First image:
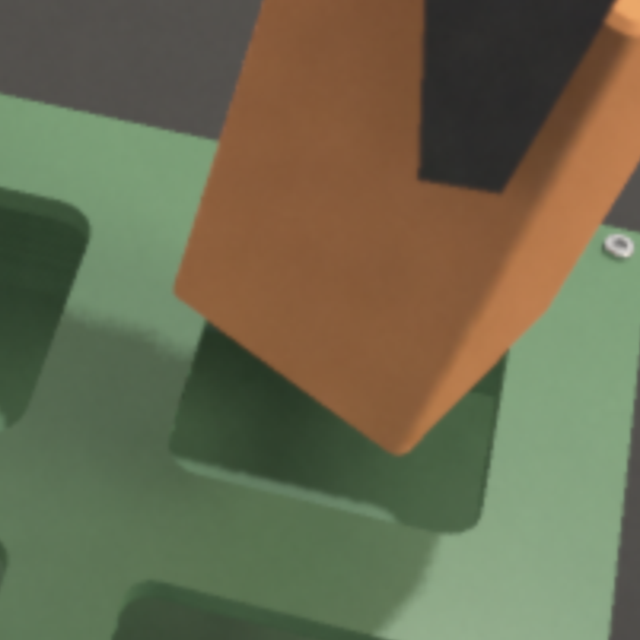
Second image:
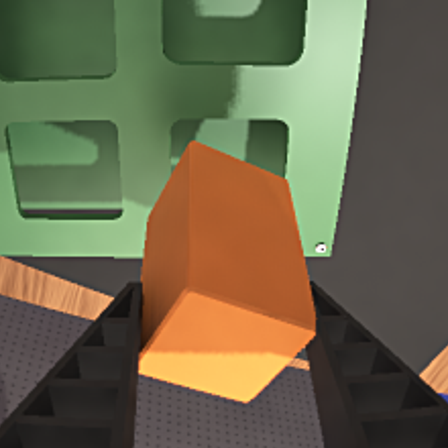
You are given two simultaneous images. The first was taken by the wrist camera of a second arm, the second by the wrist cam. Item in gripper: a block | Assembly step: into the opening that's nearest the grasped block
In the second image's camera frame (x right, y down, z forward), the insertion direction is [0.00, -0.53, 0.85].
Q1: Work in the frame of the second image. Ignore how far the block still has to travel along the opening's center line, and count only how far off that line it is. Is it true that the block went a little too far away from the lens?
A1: No
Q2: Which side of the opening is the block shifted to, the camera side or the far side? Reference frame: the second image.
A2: The camera side, 2.7 mm.
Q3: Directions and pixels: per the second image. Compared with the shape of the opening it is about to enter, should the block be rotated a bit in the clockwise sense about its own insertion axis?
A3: No
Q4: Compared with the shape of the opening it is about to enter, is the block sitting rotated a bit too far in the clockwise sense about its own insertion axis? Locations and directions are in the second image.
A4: Yes
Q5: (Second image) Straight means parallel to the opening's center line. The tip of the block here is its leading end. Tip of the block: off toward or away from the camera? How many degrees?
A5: Toward, 5°
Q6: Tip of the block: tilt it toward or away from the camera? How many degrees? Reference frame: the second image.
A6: Away, 5°
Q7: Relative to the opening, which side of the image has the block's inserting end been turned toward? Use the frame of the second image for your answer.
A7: Right
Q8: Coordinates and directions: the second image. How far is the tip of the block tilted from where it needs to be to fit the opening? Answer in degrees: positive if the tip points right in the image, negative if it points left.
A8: +2°
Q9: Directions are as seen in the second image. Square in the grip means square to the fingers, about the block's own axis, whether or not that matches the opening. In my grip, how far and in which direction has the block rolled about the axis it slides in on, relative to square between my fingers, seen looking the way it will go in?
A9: 25° clockwise
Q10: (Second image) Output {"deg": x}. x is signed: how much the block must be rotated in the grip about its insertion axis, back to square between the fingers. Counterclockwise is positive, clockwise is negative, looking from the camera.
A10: {"deg": 25}
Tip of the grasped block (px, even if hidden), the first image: (361, 300)
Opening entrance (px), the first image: (343, 387)
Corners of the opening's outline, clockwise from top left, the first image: (226, 249), (514, 315), (477, 542), (160, 464)
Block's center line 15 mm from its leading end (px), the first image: (395, 227)
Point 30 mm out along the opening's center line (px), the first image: (388, 249)
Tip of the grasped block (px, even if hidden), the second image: (216, 199)
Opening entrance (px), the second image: (228, 172)
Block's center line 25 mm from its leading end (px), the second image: (218, 243)
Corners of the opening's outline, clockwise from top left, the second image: (170, 118), (290, 119), (280, 220), (171, 220)
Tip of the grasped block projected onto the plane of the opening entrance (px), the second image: (213, 168)
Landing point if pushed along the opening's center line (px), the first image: (325, 414)
